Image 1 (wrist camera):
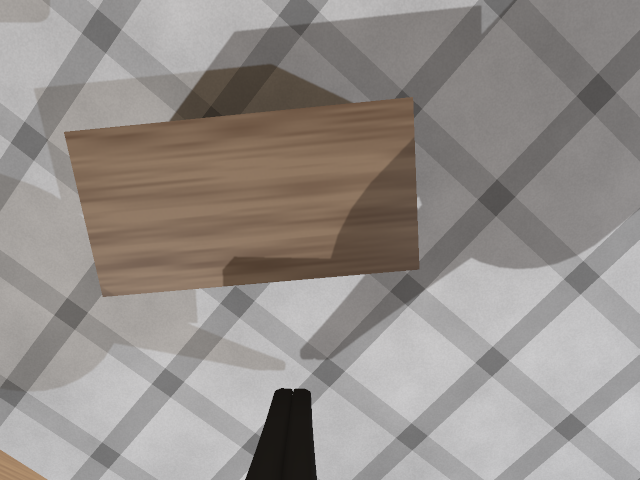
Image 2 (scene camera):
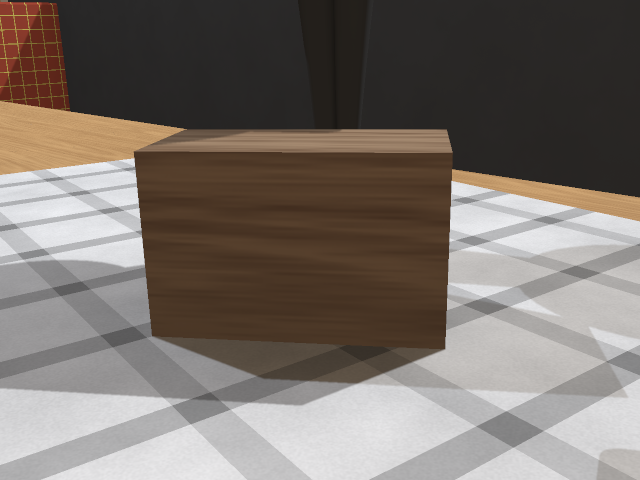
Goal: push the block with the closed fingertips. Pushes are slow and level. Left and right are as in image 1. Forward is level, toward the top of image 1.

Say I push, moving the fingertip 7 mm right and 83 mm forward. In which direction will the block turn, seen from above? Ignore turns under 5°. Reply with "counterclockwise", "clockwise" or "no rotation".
counterclockwise

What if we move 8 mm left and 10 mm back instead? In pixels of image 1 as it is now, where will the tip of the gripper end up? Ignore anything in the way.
(273, 414)
